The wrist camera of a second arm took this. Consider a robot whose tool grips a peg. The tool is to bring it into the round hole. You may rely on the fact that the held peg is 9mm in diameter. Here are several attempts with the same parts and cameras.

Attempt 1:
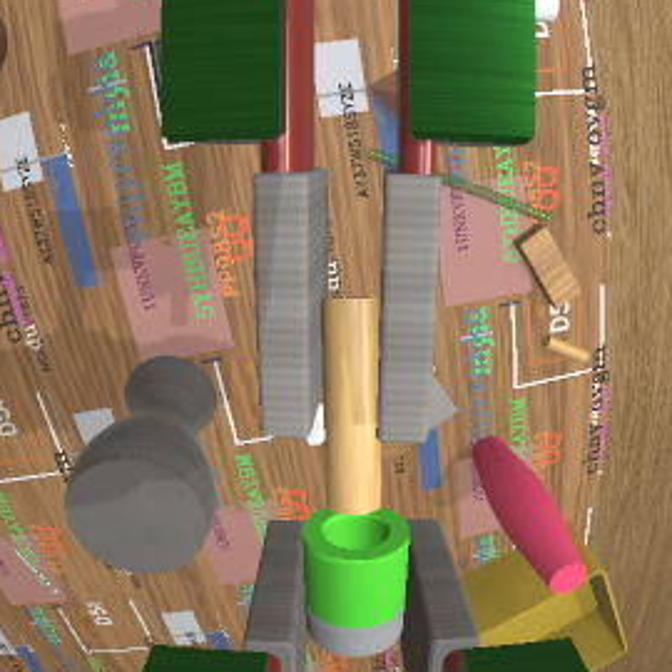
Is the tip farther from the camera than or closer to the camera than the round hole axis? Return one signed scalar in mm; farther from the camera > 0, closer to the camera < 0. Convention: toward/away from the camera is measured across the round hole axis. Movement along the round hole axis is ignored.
-1.8
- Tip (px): (353, 505)
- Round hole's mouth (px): (356, 529)
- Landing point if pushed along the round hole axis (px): (353, 535)

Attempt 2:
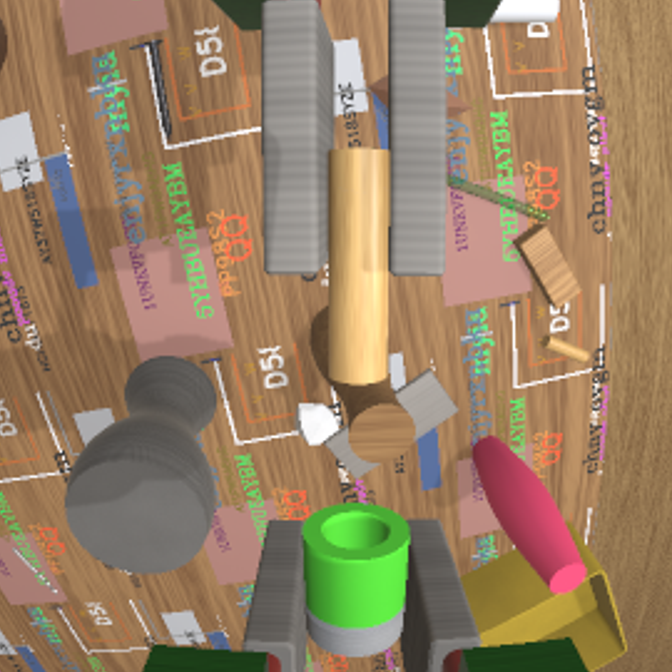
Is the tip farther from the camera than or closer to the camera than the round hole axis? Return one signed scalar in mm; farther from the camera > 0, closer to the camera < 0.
0.0
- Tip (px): (357, 374)
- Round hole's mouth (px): (356, 529)
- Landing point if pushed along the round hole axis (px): (356, 529)

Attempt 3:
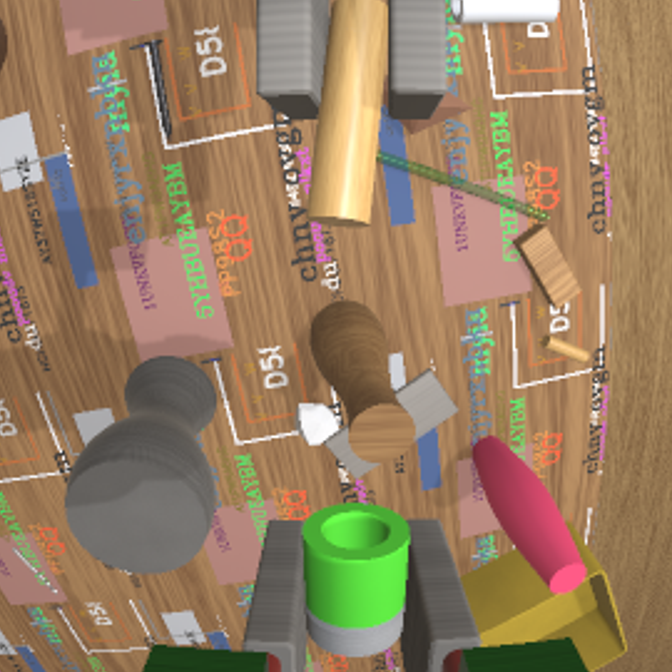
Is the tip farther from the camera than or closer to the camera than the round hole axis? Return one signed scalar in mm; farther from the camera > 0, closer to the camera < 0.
-3.4
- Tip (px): (337, 222)
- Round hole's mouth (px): (356, 529)
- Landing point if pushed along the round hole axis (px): (338, 540)

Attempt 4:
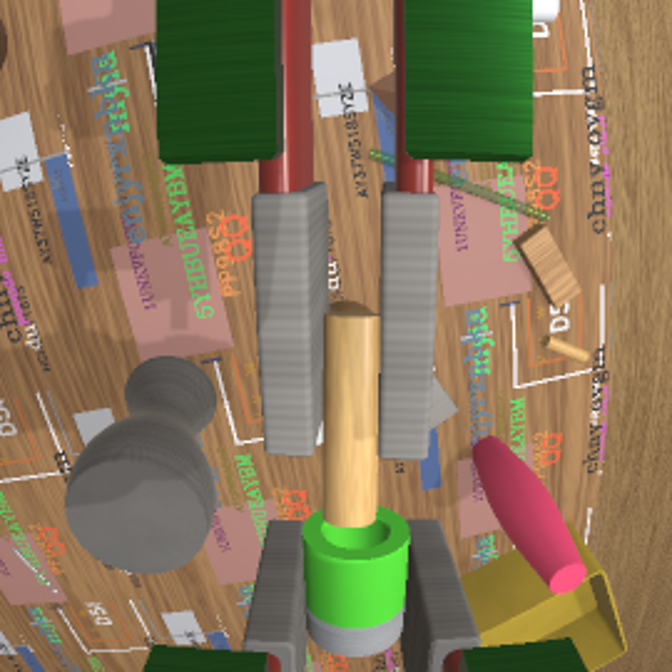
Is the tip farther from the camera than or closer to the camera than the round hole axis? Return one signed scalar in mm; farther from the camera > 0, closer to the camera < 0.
-1.3
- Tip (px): (349, 516)
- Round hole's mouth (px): (356, 529)
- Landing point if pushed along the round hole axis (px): (349, 533)

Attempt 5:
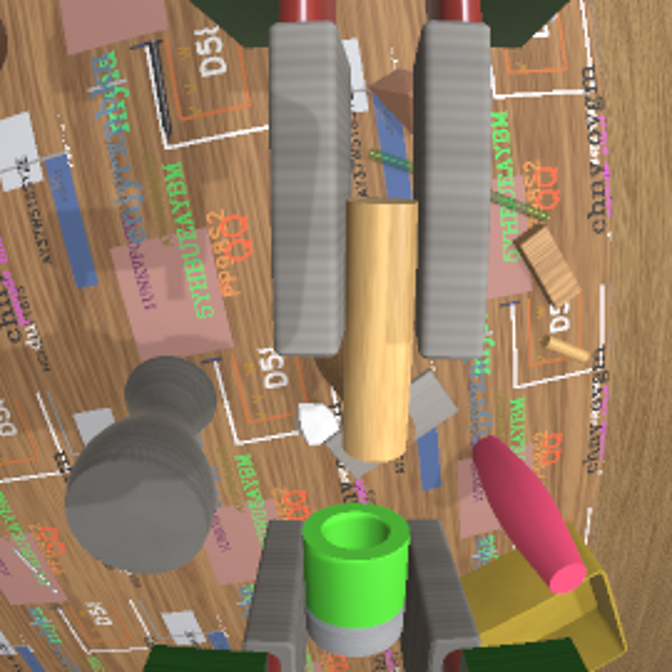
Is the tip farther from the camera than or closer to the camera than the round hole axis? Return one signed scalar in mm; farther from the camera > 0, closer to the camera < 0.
-10.8
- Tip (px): (374, 445)
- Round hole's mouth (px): (356, 529)
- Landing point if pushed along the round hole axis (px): (370, 566)

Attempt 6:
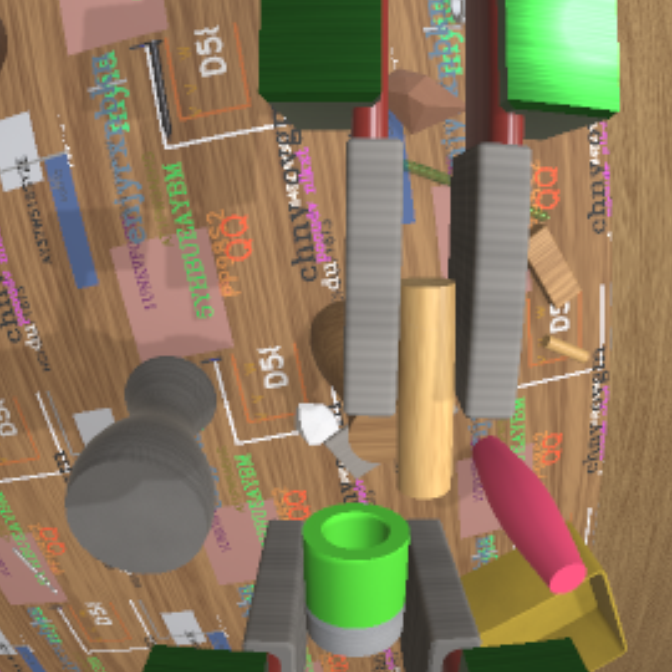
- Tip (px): (423, 485)
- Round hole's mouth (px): (356, 529)
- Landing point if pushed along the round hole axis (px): (420, 530)

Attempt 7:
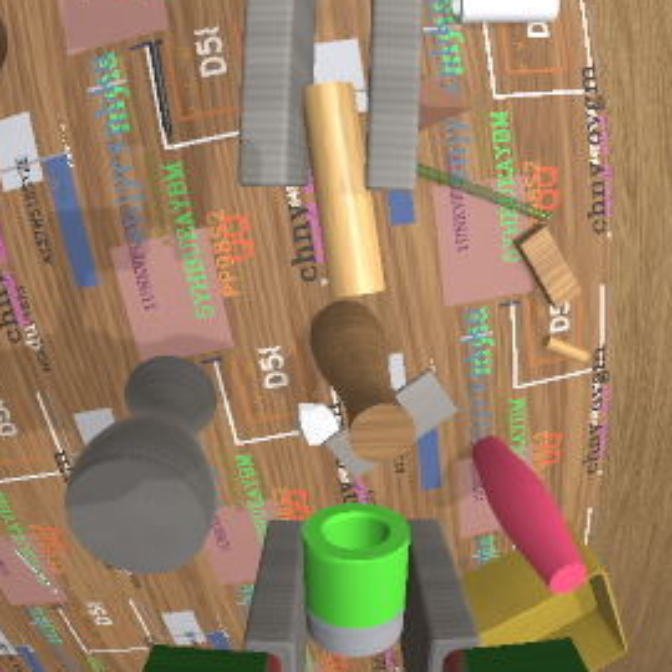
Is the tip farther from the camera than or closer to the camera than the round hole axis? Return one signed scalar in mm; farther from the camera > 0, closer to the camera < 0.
6.3
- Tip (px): (357, 293)
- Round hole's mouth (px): (356, 529)
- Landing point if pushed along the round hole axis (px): (355, 511)

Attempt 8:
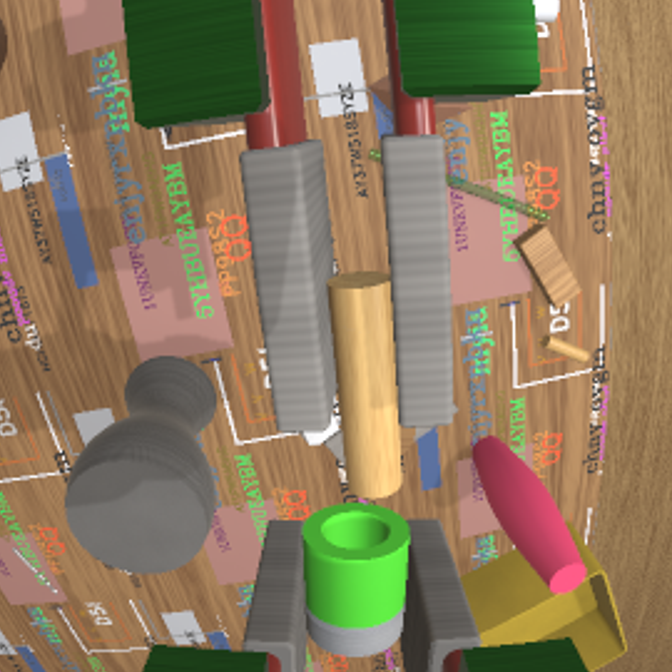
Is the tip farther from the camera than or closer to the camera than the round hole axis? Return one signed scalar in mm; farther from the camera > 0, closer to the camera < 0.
-1.4
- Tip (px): (374, 482)
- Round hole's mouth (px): (356, 529)
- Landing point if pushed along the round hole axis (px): (372, 534)
